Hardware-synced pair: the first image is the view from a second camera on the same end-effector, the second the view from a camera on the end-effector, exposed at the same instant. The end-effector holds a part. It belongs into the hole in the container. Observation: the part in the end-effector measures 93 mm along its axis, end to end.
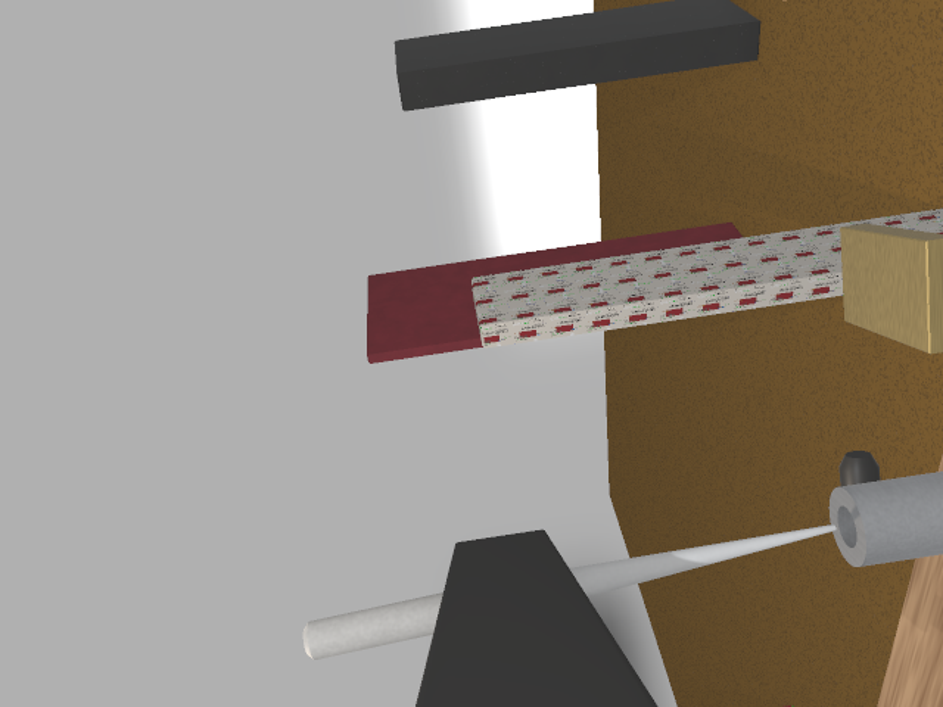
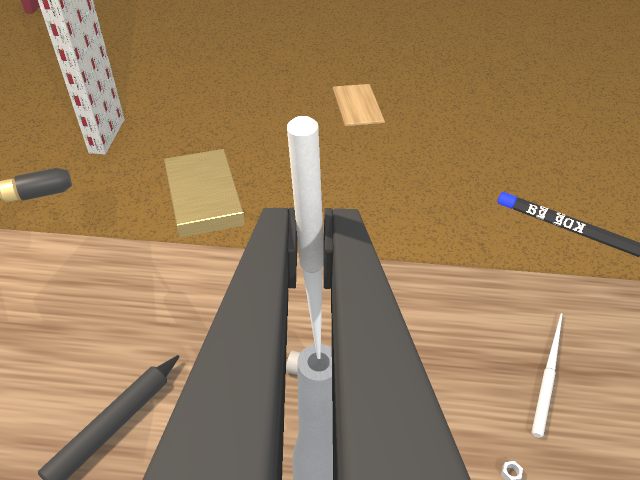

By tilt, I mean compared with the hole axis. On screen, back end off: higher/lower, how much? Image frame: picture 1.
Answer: Lower, 3.5°
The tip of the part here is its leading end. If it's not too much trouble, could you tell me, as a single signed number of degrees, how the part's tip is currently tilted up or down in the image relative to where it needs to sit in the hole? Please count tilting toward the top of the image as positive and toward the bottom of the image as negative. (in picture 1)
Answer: +3.5°
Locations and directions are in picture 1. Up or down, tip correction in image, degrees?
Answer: Down 3.5°
